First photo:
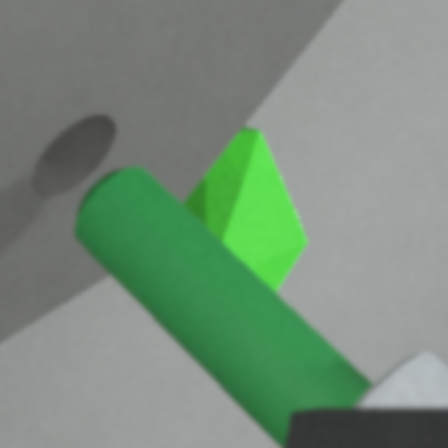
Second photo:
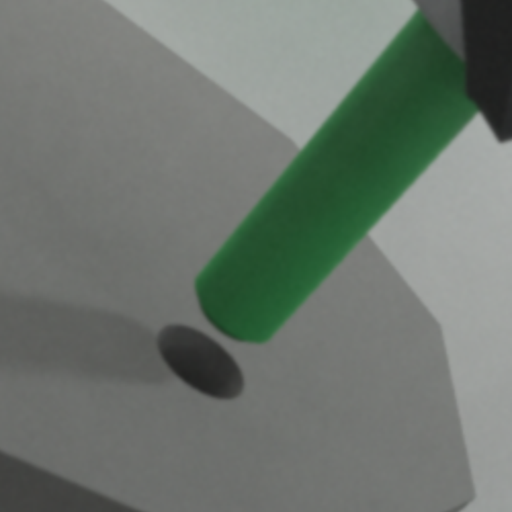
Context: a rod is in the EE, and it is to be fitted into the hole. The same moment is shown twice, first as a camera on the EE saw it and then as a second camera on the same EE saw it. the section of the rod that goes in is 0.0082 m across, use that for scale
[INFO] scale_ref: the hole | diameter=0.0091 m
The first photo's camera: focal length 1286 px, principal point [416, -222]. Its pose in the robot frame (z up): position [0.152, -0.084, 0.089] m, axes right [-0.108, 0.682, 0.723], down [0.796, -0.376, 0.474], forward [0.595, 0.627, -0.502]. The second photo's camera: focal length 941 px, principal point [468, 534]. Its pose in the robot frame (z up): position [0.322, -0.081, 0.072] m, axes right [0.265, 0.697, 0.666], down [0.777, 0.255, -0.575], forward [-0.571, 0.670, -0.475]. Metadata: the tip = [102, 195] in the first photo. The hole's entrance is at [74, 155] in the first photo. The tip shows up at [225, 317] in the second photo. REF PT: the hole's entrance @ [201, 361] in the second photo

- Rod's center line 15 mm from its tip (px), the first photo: [215, 306]
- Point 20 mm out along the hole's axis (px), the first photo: [215, 303]
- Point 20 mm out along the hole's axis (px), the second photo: [330, 201]
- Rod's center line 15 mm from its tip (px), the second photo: [331, 197]
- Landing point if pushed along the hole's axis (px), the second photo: [194, 356]
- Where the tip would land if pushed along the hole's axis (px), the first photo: [67, 158]
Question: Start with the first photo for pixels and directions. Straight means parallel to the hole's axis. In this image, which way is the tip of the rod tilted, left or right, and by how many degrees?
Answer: Left, 2 degrees
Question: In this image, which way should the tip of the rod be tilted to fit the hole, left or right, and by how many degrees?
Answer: Right, 2 degrees
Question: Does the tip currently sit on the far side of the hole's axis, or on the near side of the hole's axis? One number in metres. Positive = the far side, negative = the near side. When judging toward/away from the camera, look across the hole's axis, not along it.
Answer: -0.0005
